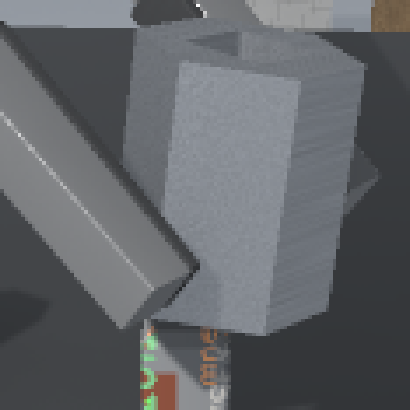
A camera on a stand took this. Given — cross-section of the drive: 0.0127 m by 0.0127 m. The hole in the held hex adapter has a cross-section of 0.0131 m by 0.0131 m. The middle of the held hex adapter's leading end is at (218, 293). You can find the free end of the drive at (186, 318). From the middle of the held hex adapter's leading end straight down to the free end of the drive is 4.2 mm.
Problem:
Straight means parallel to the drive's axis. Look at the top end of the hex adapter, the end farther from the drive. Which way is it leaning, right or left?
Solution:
Right

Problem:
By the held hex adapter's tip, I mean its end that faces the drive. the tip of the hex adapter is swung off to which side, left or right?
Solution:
left

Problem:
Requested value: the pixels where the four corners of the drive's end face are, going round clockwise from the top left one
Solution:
(151, 304), (223, 305), (223, 333), (149, 332)

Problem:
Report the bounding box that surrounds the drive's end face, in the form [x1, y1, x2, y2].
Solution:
[149, 304, 223, 333]

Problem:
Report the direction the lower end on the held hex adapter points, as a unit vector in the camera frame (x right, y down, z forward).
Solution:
[-0.15, 0.91, 0.40]

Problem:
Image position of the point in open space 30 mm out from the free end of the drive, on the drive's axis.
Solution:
(188, 117)

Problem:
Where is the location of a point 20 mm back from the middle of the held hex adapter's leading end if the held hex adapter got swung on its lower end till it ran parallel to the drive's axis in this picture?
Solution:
(220, 160)

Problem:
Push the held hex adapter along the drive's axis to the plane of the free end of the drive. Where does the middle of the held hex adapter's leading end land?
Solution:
(217, 320)

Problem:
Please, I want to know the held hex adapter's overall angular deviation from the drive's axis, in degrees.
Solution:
6
